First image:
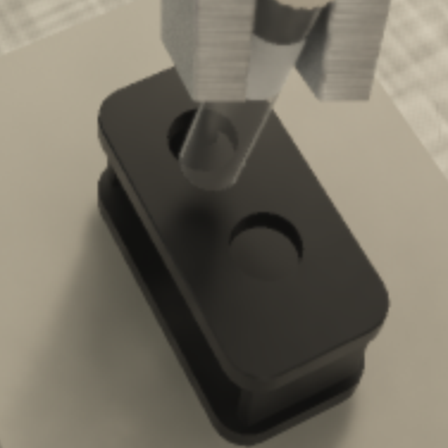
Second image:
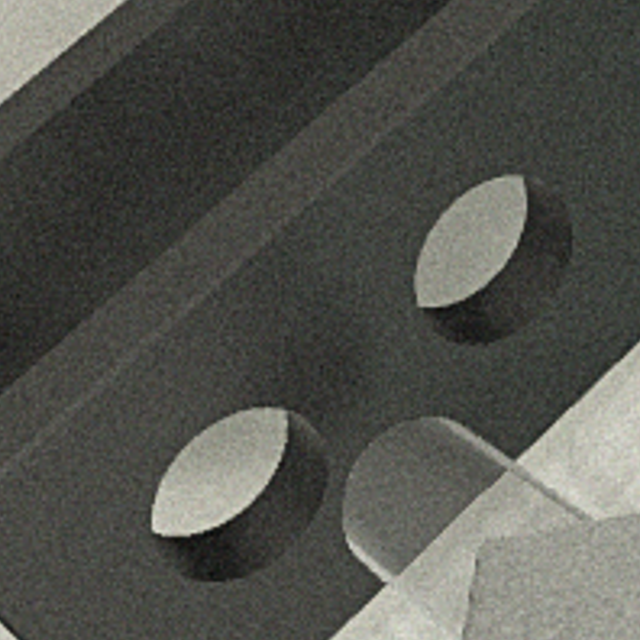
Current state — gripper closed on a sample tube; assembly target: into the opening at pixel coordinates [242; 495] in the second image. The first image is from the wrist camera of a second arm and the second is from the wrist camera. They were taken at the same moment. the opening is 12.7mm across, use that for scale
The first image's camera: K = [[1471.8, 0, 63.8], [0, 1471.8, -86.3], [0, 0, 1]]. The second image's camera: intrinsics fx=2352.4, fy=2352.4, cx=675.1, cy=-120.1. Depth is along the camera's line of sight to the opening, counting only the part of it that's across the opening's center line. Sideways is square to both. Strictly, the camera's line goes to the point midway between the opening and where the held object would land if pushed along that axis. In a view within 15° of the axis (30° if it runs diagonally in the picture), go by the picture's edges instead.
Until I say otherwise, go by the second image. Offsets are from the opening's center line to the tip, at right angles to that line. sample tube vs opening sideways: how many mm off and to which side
8 mm, right
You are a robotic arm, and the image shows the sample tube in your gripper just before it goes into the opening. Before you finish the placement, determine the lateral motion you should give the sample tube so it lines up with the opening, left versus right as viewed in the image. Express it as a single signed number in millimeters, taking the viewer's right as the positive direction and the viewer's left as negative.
-8 mm
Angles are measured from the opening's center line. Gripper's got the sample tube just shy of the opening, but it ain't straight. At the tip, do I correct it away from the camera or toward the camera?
Toward
